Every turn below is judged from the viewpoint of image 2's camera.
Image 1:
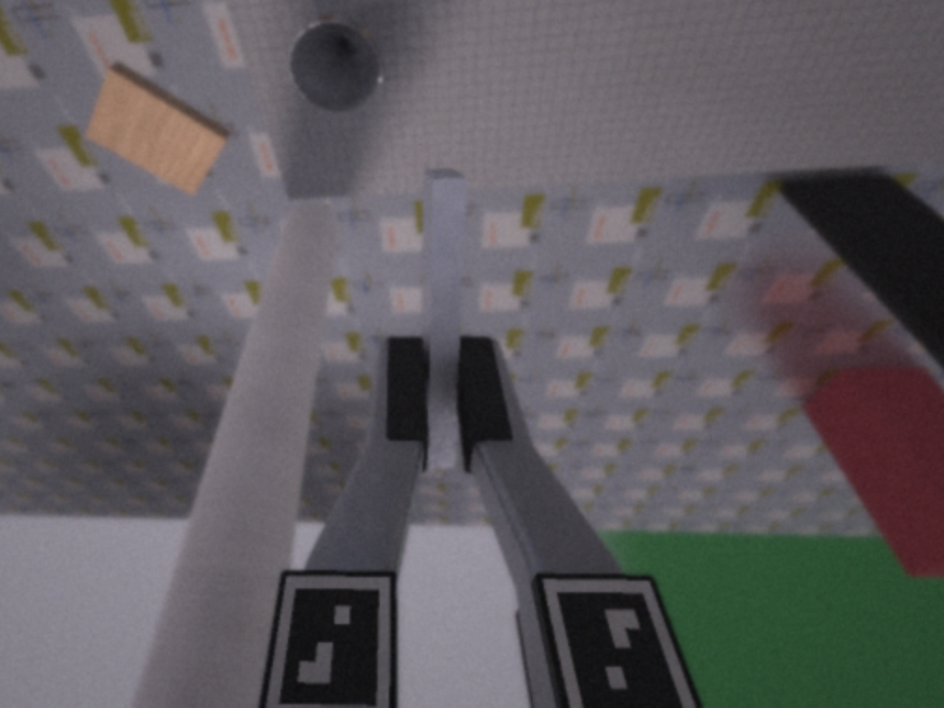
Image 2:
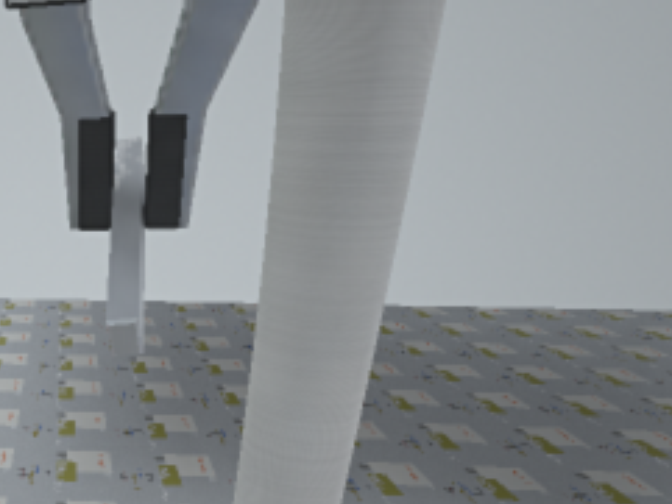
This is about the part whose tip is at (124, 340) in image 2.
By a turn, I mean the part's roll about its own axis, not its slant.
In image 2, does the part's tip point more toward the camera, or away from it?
toward
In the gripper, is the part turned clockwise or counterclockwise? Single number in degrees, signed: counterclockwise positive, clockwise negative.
8
